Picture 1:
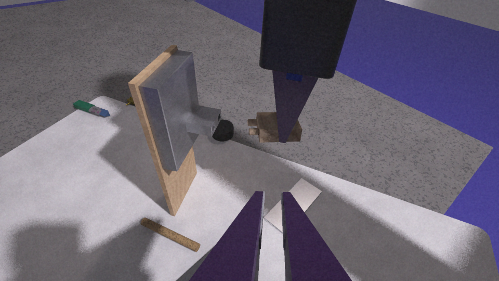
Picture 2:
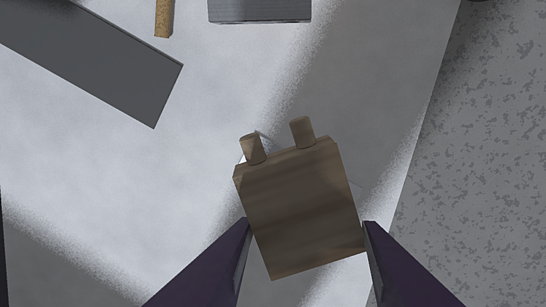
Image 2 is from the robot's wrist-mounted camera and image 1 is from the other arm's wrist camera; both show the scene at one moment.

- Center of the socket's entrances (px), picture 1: (216, 122)
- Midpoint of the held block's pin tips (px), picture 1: (248, 127)
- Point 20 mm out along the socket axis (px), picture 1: (235, 126)
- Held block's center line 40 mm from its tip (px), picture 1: (288, 126)
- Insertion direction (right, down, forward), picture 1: [-0.97, -0.19, 0.15]
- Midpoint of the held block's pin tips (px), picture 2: (273, 127)
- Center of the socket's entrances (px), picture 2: (262, 22)
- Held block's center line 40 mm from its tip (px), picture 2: (309, 233)
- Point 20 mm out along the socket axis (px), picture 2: (263, 90)
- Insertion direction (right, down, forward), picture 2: [-0.02, -0.96, -0.29]
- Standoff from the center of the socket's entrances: 31.9 mm
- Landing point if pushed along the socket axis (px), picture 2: (271, 22)
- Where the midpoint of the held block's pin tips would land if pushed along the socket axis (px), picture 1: (217, 121)

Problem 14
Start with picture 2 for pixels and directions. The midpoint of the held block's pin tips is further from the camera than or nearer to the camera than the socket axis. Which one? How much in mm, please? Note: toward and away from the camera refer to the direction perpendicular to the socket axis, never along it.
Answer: 0.0 mm

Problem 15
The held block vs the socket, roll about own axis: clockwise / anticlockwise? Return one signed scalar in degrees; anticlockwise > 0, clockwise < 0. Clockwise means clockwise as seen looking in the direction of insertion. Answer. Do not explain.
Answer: -8.4

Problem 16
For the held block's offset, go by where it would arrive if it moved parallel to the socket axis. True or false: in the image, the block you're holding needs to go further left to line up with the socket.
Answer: True

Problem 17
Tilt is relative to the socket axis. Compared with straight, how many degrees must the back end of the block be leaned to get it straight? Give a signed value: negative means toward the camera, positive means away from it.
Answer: +3.0°

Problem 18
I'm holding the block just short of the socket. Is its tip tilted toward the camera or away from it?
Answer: Away from the camera.

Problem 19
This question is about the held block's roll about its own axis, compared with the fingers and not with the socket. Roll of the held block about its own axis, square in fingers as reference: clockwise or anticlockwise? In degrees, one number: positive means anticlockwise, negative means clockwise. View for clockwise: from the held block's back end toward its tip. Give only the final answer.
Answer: -8.2

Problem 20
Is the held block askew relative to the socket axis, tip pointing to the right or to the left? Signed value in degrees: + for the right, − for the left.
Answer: -17.3

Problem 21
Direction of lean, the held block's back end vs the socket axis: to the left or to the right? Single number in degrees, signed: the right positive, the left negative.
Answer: +17.3

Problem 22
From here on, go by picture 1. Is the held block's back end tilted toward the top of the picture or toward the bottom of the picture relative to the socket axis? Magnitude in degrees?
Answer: Up, 12.1°

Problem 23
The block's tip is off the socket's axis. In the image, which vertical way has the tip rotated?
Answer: Down
